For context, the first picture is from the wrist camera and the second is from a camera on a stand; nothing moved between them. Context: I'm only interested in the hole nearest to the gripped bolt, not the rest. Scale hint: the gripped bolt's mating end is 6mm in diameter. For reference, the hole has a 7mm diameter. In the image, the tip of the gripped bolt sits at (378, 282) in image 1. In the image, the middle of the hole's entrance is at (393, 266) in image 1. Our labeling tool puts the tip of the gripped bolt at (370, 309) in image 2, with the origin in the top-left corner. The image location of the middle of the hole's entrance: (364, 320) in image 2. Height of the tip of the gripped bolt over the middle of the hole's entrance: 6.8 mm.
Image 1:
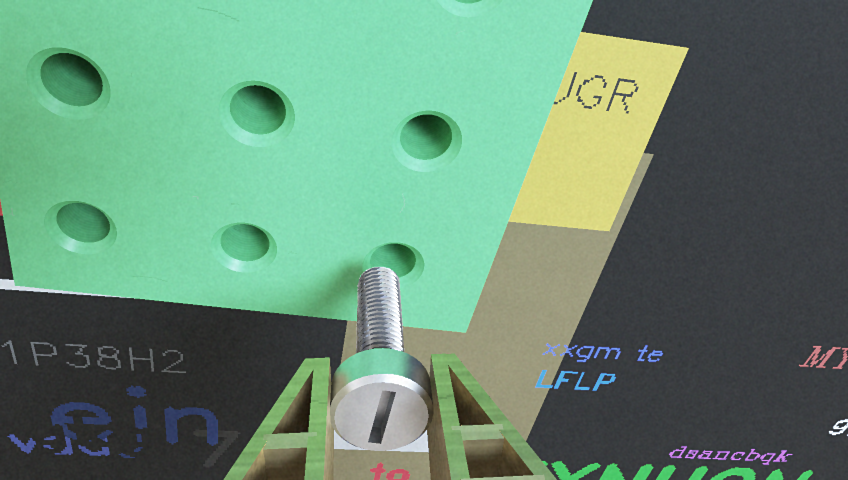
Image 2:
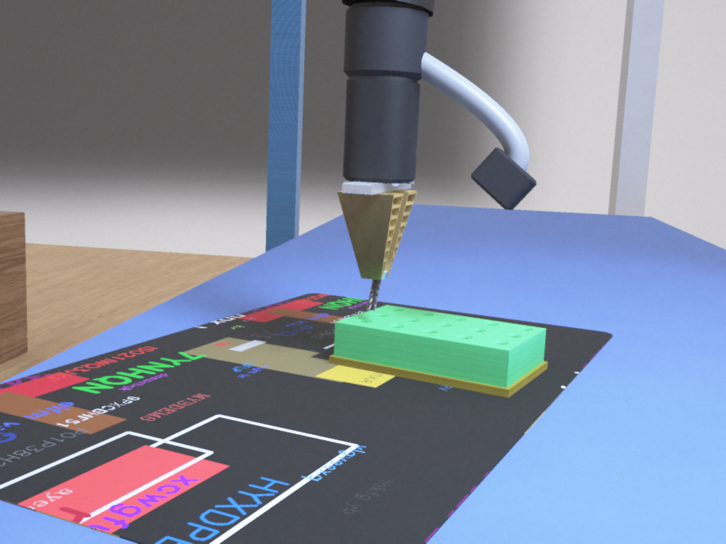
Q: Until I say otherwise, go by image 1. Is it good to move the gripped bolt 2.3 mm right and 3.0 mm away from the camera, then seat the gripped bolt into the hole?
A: Not yet. Swing the gripped bolt's back end 8.6° away from the camera, pivoting on its leading end. Then make that move, and push it straight in.

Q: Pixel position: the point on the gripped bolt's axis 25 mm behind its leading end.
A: (381, 409)

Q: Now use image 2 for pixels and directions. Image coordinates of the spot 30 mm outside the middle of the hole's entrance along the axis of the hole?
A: (366, 272)

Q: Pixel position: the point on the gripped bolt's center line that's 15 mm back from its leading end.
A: (375, 286)

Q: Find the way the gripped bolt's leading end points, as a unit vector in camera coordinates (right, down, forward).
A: [-0.19, 0.97, 0.18]

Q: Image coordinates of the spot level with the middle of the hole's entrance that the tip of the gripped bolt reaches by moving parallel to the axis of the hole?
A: (370, 320)

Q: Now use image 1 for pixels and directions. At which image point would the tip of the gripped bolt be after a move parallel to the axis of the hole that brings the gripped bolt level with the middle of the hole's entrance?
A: (377, 252)

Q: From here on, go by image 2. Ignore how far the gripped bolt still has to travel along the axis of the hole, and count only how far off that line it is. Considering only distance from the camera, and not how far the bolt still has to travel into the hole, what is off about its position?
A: It is too far from the camera

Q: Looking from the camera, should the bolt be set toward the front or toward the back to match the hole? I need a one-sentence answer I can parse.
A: It should be set toward the front.
